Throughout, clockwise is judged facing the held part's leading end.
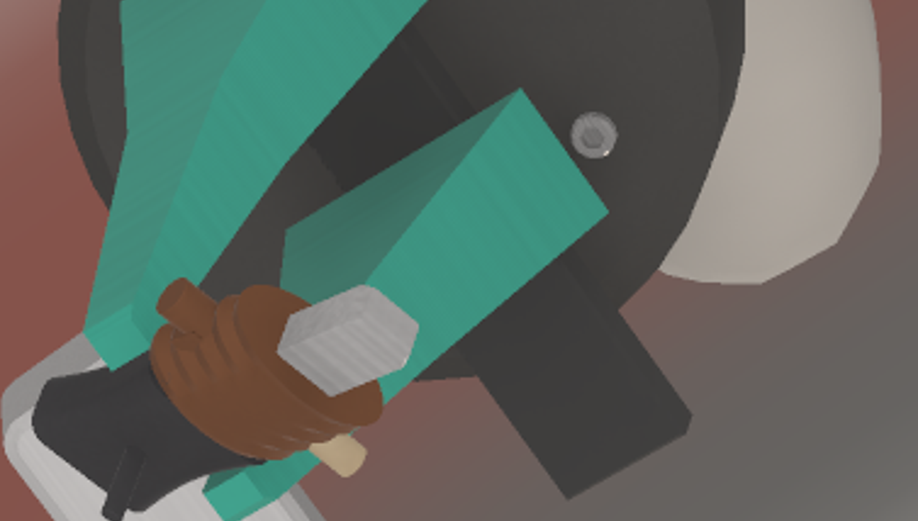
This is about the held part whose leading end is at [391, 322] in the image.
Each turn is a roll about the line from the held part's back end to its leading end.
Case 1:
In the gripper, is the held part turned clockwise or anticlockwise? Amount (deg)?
anticlockwise, 19°
